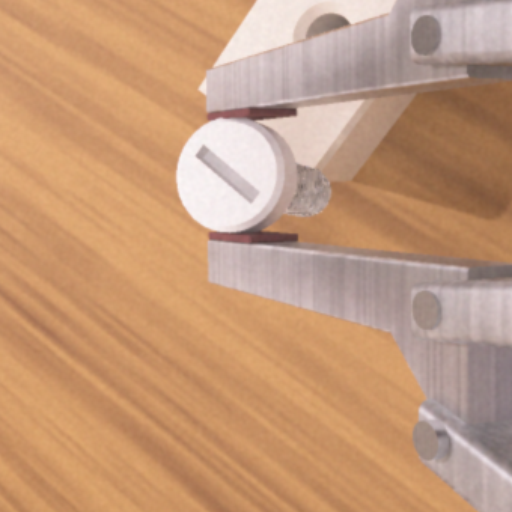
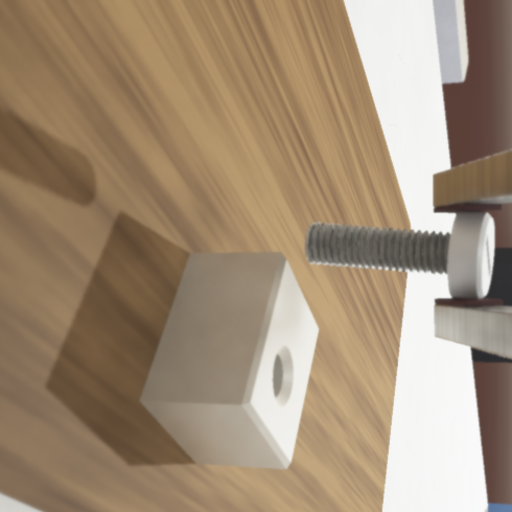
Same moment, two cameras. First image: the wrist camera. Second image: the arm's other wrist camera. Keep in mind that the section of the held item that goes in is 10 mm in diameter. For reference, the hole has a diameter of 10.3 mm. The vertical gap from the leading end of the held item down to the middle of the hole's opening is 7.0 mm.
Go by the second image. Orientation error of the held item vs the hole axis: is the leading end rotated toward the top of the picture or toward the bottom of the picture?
up
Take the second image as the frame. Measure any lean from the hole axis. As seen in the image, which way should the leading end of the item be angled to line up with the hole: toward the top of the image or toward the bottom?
bottom
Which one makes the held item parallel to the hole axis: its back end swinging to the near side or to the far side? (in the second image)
far side
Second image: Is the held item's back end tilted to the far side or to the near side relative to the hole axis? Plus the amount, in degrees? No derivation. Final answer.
near side, 2°
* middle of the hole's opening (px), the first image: [326, 37]
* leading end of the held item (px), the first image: [307, 192]
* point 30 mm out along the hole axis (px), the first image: [267, 18]
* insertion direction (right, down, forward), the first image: [0.53, -0.03, 0.85]
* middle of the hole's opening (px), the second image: [283, 375]
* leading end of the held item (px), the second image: [311, 242]
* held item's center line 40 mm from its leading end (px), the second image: [483, 256]
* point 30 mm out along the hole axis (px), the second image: [409, 379]
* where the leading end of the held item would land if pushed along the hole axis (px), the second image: [283, 243]
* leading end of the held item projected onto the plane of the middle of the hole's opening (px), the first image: [320, 191]
